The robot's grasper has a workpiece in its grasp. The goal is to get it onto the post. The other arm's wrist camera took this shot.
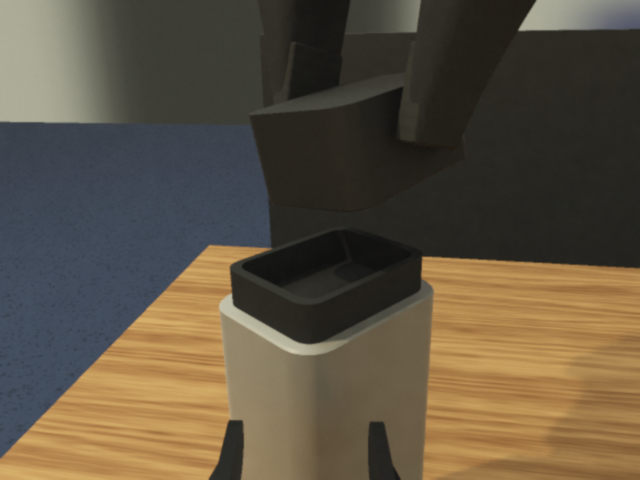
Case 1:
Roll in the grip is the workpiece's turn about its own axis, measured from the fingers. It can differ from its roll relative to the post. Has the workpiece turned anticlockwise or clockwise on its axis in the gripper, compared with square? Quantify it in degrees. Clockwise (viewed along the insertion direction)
Anticlockwise, 0.4°
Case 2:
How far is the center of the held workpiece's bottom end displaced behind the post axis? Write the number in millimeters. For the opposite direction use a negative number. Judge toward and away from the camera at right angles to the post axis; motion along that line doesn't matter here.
12.0
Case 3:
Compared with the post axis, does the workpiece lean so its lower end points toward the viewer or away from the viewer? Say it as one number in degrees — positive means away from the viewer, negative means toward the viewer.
-1.1
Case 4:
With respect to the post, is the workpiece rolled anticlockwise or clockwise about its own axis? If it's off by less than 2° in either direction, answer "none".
none
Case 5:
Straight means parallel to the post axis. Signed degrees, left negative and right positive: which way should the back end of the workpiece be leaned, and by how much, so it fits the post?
+10.6°
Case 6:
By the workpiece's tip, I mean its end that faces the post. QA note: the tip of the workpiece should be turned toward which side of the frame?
Left
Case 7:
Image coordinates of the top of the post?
(328, 259)
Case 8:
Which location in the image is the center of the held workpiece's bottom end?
(369, 178)
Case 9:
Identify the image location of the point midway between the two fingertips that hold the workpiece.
(359, 136)
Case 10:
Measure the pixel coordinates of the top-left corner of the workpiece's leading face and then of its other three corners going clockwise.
(260, 203), (375, 153), (475, 153), (360, 214)
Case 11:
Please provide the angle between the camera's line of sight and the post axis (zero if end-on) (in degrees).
66.6°
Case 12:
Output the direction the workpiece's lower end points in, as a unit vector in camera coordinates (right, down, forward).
[0.20, 0.92, 0.33]
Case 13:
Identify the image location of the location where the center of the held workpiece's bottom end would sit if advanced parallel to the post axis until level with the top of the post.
(368, 242)
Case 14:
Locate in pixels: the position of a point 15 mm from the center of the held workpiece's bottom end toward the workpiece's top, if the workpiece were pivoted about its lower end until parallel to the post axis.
(369, 123)
